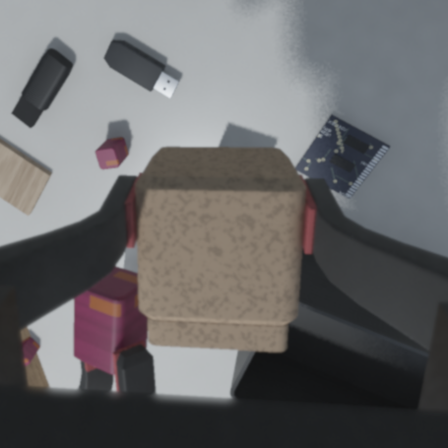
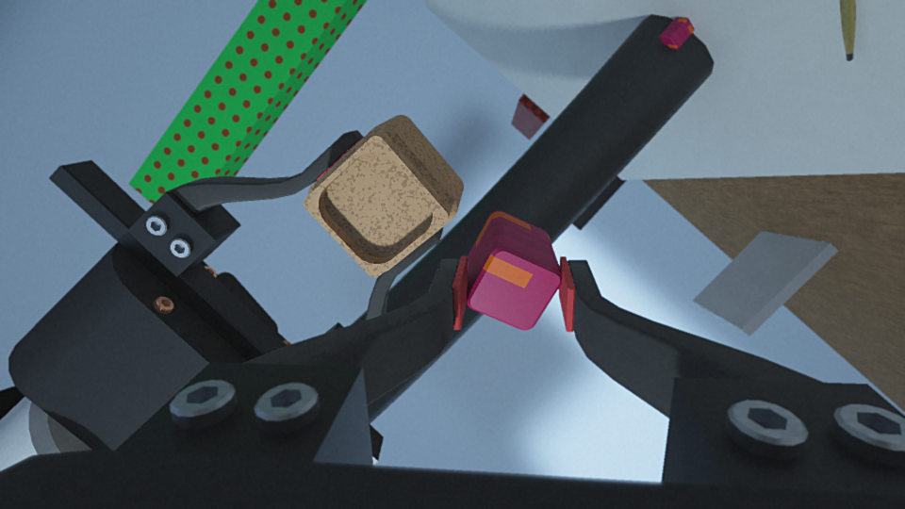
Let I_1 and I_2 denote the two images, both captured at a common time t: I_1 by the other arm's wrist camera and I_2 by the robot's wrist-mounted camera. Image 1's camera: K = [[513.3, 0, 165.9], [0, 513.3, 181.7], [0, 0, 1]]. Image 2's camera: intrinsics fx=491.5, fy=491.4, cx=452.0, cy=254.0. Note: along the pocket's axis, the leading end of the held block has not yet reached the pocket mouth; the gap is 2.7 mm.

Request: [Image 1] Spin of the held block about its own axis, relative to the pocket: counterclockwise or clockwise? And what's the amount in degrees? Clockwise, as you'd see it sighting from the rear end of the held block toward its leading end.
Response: counterclockwise, 24.1°
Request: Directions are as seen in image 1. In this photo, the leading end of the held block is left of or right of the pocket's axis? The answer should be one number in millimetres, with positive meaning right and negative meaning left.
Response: -22.1
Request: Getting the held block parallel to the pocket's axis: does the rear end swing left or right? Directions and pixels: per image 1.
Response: right
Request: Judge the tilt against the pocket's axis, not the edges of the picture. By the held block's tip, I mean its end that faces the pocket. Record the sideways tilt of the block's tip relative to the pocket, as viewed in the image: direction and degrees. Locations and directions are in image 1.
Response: Right, 4.2°
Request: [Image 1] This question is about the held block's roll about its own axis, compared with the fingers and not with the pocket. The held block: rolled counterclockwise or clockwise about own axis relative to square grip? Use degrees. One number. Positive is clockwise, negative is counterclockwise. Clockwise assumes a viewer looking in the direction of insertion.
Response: 27.8
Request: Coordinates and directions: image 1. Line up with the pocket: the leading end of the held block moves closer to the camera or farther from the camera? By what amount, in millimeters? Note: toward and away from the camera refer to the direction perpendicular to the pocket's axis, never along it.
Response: closer, 21.0 mm
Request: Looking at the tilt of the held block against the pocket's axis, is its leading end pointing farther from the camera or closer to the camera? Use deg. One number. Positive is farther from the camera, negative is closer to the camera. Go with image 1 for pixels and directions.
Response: -0.3
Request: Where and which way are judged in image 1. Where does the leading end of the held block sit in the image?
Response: (113, 279)
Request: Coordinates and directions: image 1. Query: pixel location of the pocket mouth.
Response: (217, 313)
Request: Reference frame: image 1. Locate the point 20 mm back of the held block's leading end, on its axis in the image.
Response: (110, 353)
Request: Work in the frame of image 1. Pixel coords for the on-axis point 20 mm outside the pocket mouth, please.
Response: (215, 400)
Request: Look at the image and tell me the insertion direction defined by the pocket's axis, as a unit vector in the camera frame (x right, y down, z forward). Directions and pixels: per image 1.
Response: [-0.01, -0.96, -0.27]
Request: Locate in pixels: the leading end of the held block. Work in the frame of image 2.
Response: (507, 247)
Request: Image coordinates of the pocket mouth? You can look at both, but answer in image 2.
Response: (375, 210)
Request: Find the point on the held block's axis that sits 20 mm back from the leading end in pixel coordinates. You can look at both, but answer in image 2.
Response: (514, 291)
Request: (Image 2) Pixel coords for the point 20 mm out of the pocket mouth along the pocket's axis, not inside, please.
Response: (350, 240)
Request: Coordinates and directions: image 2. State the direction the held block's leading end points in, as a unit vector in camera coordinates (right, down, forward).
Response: [0.04, -0.42, 0.91]
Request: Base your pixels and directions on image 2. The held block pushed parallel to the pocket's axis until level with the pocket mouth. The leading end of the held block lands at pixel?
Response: (507, 243)
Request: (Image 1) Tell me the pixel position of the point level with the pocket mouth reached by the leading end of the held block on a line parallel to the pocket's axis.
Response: (112, 269)
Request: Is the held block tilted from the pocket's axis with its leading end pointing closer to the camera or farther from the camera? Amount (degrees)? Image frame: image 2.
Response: closer, 2.3°
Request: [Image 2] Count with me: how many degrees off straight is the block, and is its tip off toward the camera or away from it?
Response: 2.3 degrees, toward the camera.
